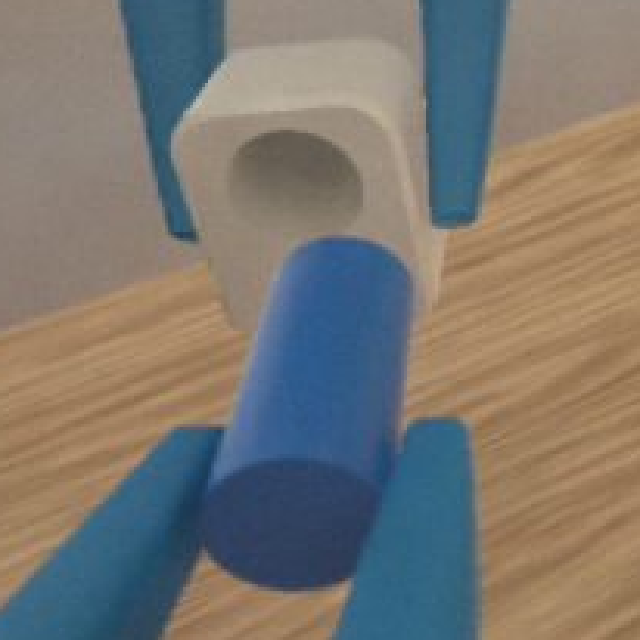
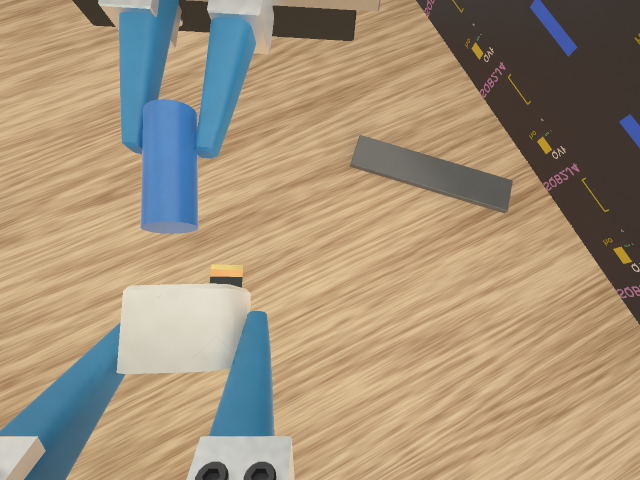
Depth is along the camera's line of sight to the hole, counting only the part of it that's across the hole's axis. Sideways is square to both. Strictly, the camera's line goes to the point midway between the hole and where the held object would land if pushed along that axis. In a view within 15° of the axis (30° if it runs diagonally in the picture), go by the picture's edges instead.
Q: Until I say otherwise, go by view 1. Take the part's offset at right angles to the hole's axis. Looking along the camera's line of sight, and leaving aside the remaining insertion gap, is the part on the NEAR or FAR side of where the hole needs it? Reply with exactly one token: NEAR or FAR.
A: FAR
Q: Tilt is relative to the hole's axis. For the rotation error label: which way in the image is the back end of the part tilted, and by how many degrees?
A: Right, 3°
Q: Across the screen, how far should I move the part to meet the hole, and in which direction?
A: 9.6 mm to the left
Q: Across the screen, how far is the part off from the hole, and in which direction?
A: 9.6 mm to the right
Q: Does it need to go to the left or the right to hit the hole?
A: left
